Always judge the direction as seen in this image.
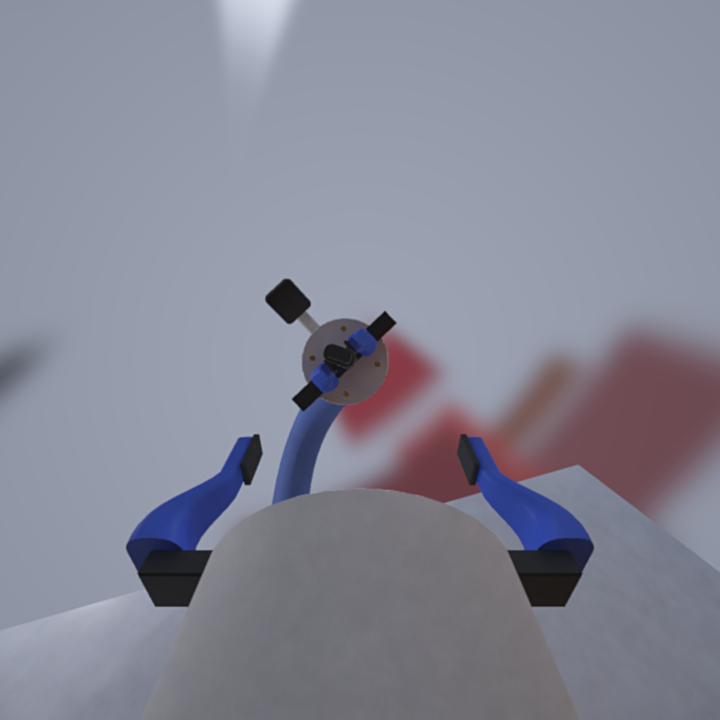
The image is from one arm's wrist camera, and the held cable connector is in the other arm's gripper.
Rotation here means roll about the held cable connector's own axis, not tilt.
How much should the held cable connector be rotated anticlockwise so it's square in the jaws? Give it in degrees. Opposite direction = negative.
-27
